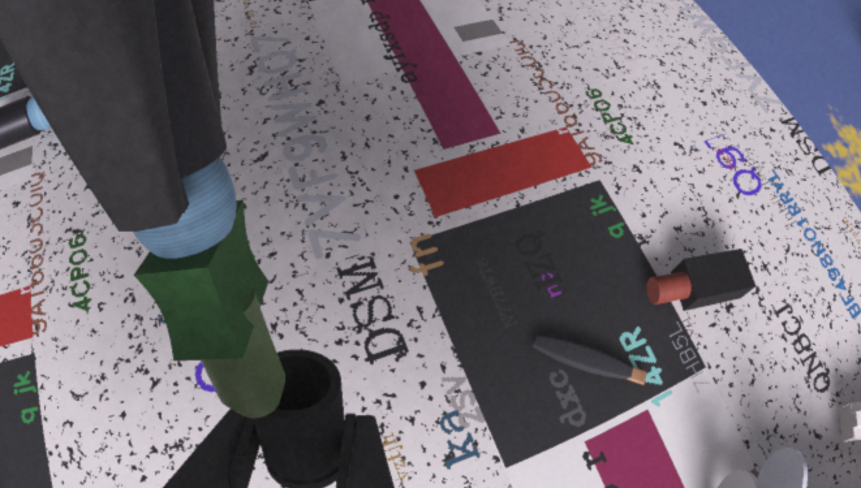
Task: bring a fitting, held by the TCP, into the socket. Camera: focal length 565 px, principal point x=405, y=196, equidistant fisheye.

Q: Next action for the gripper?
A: Swing the fitting's tail end 8.5° right and 4.9° closer to the camera, pivoting on its tip. Move the fitting 6.2 mm right and 4.3 mm farther from the camera. Then guide it straight in.
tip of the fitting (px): x=259, y=401
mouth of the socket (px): x=293, y=381
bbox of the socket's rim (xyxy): [256, 355, 331, 410]
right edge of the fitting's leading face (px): x=279, y=396
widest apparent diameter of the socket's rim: 75 px
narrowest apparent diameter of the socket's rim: 54 px
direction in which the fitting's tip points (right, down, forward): [0.15, 0.89, 0.44]
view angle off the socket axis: 43.3°
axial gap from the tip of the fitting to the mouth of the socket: 1.2 mm
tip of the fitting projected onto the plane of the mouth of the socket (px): x=260, y=406
